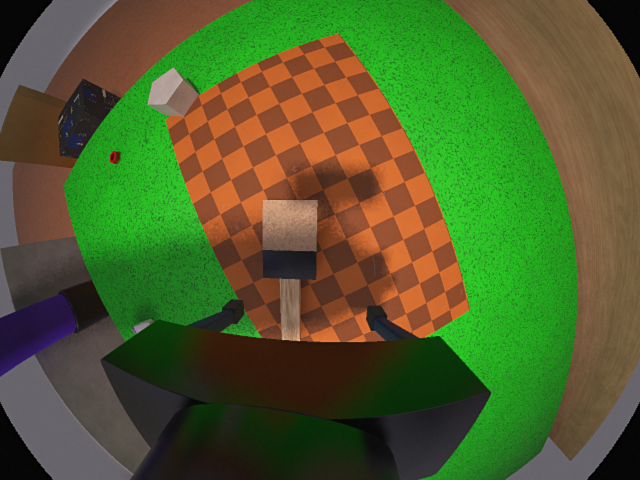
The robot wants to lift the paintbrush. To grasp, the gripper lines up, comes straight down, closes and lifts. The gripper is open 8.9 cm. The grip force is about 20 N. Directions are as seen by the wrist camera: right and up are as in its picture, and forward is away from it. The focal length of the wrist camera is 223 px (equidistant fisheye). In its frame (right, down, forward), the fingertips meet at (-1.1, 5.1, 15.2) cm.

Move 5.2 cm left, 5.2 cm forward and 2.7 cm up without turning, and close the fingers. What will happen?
A finger hits the paintbrush on the way in.

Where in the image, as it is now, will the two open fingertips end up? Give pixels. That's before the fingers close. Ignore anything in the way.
(211, 262) and (299, 267)

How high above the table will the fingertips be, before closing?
0.7 cm

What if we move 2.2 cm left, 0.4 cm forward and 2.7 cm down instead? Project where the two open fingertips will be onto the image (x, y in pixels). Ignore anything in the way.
(223, 335) and (335, 344)

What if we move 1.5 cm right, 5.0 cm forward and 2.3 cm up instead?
(276, 268) and (372, 271)

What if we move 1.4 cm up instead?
(243, 289) and (367, 295)

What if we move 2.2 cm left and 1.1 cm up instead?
(217, 292) and (336, 299)
